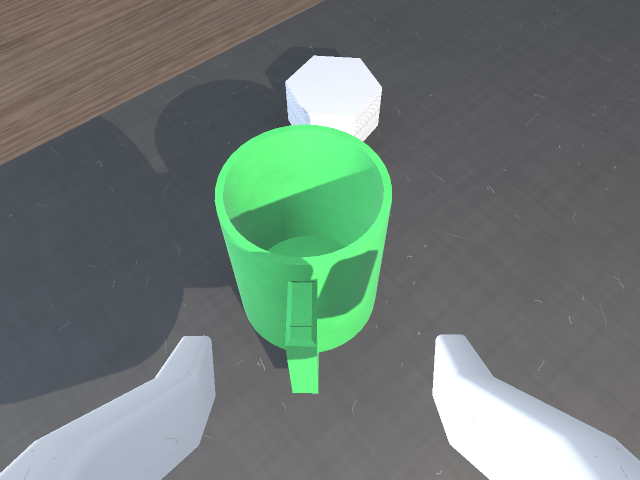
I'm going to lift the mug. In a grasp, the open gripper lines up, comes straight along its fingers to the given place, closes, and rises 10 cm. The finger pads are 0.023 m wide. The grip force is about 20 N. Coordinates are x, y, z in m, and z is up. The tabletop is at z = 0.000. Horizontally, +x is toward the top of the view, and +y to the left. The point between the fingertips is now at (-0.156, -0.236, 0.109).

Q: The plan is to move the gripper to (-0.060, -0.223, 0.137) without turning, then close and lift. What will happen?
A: The fingers miss it, and close on air.

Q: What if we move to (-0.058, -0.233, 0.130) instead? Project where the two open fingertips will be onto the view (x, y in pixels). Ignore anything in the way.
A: (223, 99) and (406, 98)

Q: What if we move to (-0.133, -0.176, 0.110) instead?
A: (40, 303) and (246, 302)
